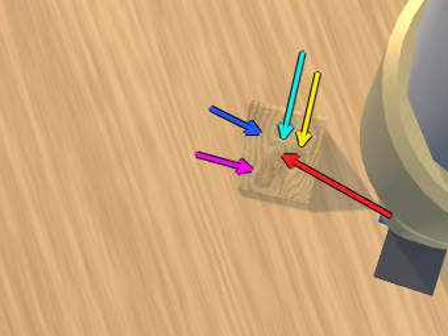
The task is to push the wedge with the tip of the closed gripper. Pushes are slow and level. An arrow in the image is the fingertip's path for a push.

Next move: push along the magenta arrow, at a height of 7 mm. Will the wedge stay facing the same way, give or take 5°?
No
